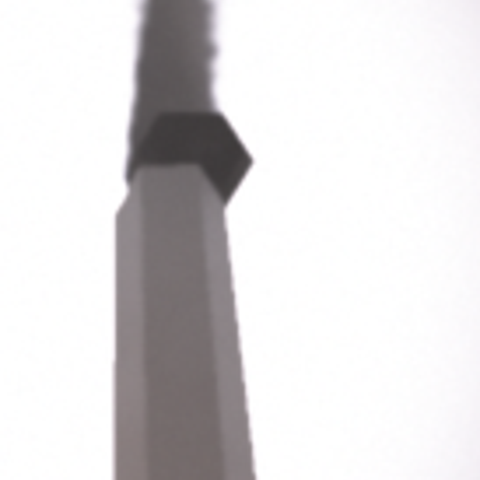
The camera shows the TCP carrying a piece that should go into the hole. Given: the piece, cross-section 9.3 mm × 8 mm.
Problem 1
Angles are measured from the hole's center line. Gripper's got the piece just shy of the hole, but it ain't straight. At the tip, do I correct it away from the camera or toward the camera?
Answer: Toward
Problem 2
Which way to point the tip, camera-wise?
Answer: Toward the camera.
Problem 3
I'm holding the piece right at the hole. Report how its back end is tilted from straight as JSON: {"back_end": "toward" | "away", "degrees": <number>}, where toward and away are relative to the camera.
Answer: {"back_end": "toward", "degrees": 3}
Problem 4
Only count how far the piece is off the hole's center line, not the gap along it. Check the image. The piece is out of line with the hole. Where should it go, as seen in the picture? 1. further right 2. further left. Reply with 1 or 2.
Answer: 1
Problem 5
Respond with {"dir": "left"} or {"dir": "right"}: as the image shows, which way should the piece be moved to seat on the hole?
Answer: {"dir": "right"}
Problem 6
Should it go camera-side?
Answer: Yes.
